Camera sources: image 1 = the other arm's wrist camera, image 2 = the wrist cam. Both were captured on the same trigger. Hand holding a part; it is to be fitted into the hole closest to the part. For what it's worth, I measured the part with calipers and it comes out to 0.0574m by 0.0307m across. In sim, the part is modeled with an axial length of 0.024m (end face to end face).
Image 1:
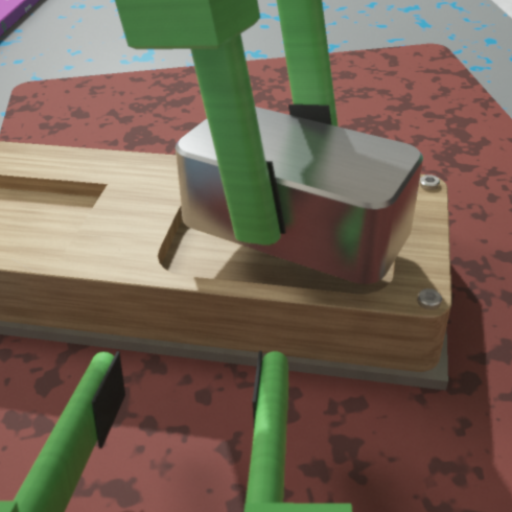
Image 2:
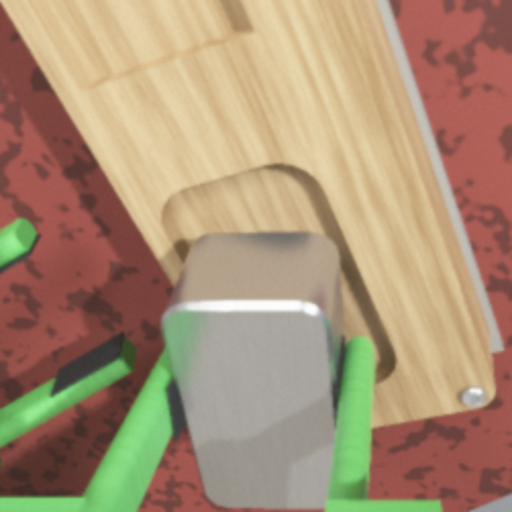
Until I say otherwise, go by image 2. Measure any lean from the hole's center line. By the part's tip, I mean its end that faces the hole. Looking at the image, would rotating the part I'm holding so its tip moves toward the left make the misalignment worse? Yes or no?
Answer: Yes

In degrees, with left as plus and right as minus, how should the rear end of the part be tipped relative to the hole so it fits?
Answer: +2°

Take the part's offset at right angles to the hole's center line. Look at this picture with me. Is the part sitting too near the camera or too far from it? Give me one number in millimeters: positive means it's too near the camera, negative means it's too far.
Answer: -6 mm

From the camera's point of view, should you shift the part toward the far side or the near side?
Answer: The near side

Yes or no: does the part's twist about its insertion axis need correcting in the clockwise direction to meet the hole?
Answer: No

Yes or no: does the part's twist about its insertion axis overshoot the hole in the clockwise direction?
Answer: Yes
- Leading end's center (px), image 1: [295, 224]
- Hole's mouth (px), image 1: [279, 238]
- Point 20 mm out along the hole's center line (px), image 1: [277, 179]
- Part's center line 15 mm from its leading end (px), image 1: [297, 177]
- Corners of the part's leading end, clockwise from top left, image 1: [178, 224], [233, 173], [413, 225], [374, 289]
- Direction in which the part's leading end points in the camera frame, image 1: [0.00, 0.79, 0.62]
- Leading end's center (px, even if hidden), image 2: [276, 337]
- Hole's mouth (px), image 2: [284, 295]
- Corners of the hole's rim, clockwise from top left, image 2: [145, 199], [307, 152], [407, 378], [267, 406]
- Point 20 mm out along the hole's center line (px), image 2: [268, 356]
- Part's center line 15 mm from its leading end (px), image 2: [266, 387]
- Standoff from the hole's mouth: 8 mm
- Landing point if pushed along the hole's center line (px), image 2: [282, 314]
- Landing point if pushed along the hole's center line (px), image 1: [295, 246]

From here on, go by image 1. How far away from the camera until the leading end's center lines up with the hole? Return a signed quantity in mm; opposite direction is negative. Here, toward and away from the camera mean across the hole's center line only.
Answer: 4

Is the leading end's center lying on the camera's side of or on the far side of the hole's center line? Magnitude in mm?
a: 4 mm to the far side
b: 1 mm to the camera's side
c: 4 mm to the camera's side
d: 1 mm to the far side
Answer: c
